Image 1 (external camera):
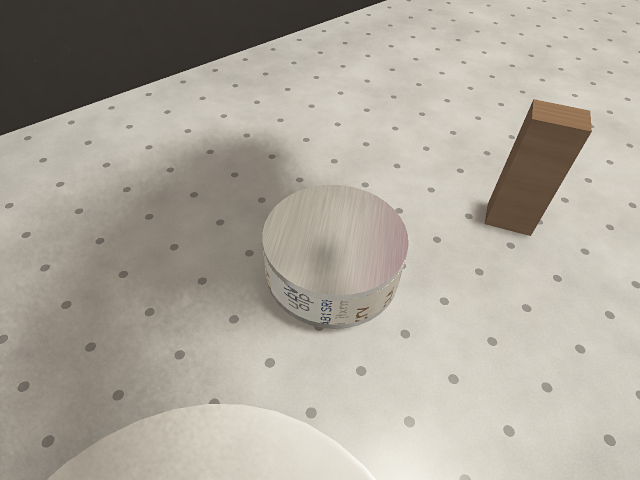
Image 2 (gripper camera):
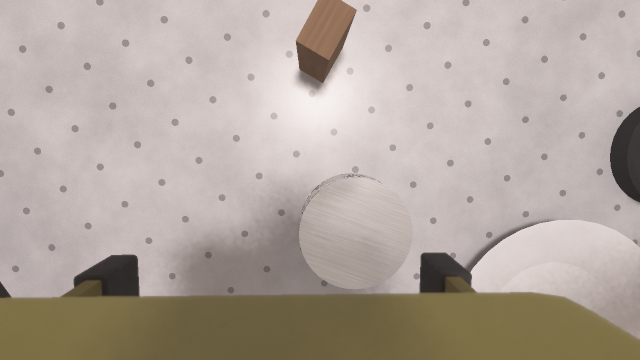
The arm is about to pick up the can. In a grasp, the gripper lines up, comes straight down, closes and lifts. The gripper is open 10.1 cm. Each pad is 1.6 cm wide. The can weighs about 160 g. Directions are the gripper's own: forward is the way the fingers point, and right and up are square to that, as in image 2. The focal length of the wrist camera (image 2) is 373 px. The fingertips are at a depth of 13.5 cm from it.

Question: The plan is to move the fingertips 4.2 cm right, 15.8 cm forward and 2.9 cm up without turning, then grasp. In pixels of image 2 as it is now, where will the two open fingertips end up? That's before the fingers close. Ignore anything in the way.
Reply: [284, 167] and [414, 167]

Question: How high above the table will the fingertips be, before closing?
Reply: 1.7 cm

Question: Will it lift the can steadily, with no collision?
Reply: No

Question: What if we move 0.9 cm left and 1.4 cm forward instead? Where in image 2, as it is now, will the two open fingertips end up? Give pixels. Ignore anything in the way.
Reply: [131, 266] and [385, 264]
